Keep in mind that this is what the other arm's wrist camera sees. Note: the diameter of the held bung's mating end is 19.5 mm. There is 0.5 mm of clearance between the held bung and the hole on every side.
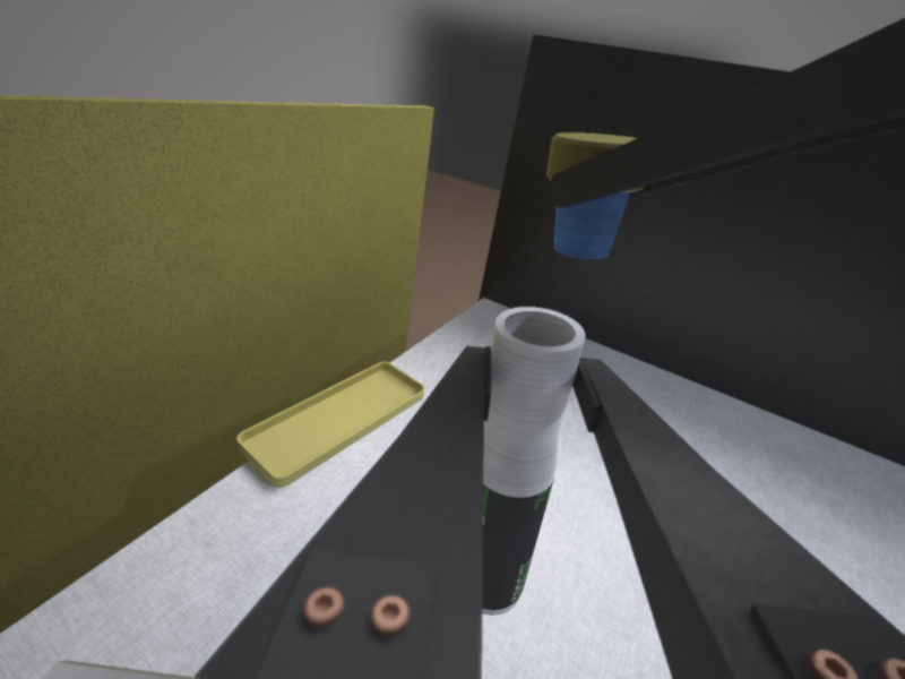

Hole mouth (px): (539, 327)
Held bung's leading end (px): (580, 250)
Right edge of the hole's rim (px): (575, 335)
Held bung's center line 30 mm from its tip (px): (602, 143)
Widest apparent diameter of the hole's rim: 72 px
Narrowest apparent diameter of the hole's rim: 34 px
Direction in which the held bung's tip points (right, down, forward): [-0.05, 0.86, 0.50]
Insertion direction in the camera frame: [-0.07, 0.85, 0.52]
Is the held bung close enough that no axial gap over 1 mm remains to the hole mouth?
No
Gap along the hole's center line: 17 mm
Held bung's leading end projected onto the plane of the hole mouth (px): (568, 301)
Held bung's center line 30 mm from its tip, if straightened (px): (605, 143)
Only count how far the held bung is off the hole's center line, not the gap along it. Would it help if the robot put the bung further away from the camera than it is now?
No
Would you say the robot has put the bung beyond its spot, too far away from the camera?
Yes
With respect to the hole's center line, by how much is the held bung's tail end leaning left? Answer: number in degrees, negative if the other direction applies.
+2
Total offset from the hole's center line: 23 mm
